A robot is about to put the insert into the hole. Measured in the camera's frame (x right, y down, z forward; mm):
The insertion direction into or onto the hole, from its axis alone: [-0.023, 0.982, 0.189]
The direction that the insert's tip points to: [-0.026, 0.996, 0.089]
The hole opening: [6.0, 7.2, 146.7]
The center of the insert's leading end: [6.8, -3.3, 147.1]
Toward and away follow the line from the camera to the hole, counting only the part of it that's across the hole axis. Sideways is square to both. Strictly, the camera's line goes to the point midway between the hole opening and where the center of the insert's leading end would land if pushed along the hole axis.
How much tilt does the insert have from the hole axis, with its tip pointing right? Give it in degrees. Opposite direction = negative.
0

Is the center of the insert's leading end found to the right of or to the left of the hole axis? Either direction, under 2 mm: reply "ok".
ok

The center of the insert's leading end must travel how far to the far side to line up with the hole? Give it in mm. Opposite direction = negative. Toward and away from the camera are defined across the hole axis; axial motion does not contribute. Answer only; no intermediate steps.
-2.4

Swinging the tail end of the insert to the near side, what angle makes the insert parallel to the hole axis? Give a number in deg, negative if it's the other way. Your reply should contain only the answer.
6
